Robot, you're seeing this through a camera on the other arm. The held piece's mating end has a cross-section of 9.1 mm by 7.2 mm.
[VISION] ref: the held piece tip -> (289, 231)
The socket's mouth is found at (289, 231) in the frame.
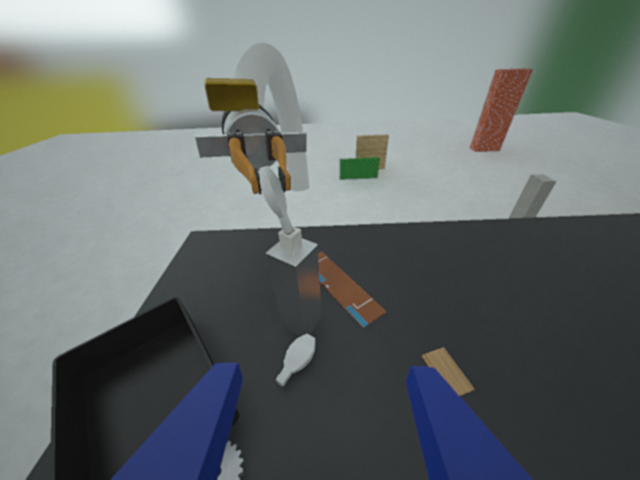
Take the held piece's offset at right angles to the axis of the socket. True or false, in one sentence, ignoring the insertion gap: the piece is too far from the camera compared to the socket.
False, it is not too far from the camera.
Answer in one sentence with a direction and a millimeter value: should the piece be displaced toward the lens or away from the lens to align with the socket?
It should be displaced 6.3 mm away from the lens.
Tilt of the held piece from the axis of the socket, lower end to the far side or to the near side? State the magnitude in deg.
near side, 21 degrees
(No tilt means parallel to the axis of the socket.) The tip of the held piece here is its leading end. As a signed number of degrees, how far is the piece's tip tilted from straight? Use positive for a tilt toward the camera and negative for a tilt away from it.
+21°
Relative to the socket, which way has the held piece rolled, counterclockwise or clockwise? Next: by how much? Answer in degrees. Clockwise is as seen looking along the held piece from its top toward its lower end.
Can't tell exactly from this view: somewhere between 6 degrees clockwise and 32 degrees counterclockwise. I'd look again from closer, or from another side.
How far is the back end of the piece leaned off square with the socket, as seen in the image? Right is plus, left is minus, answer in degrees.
-13°
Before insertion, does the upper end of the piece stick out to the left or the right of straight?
left
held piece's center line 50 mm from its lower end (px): (266, 172)
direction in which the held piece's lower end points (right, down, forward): [0.32, 0.90, 0.31]
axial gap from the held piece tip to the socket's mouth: 4.4 mm
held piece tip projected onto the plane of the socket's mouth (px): (290, 235)
